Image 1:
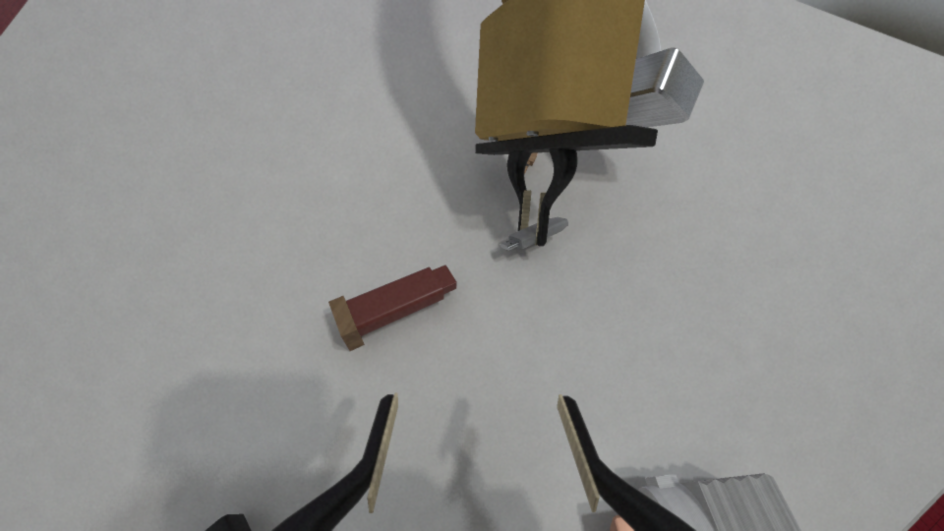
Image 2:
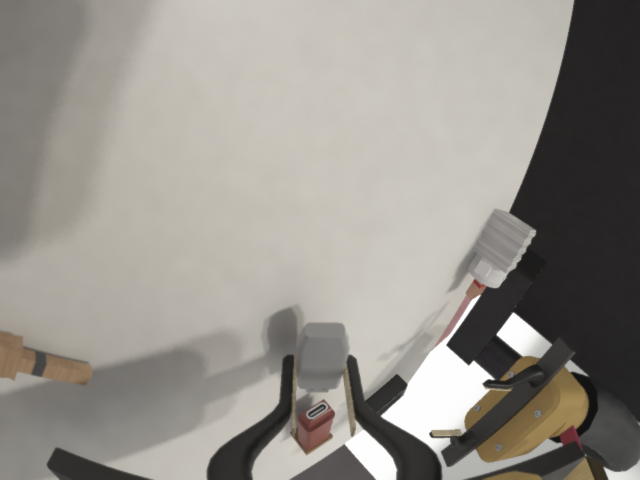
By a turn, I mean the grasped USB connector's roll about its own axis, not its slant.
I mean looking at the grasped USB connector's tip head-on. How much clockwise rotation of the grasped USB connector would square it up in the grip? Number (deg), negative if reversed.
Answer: 0
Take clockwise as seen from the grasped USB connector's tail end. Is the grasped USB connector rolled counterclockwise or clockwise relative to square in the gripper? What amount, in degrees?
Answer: 0°
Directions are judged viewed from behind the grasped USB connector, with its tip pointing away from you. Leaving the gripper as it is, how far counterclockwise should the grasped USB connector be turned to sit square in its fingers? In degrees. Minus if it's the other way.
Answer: 0
